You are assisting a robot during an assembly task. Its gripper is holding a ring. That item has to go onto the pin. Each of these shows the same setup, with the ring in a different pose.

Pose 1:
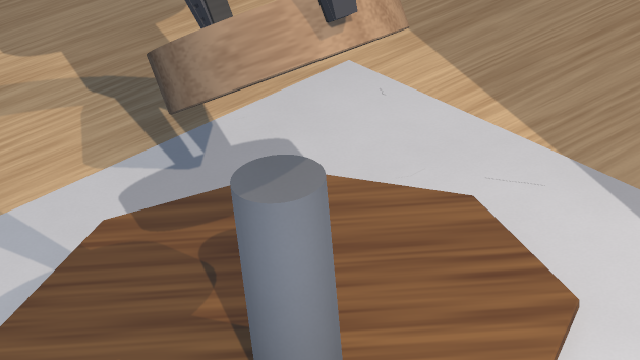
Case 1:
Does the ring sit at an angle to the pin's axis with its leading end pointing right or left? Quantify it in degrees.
14.3 deg right
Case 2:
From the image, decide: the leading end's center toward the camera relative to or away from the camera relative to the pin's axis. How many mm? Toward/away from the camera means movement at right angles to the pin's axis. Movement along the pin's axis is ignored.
3 mm away
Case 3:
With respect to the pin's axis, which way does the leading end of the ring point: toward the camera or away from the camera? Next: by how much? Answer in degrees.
26.6 deg toward

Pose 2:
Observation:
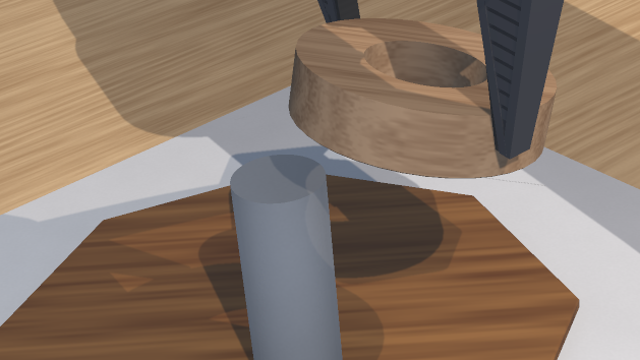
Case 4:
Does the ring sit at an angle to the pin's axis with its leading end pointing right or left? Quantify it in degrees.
11.8 deg left
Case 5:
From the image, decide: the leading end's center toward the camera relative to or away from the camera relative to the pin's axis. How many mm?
8 mm toward
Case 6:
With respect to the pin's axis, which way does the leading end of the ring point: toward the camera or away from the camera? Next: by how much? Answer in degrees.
5.7 deg toward
